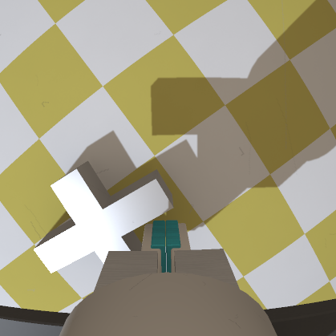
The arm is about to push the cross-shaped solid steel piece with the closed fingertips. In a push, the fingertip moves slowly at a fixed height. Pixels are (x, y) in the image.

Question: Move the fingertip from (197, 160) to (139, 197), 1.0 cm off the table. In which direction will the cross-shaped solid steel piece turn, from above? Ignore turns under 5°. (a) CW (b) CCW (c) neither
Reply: c
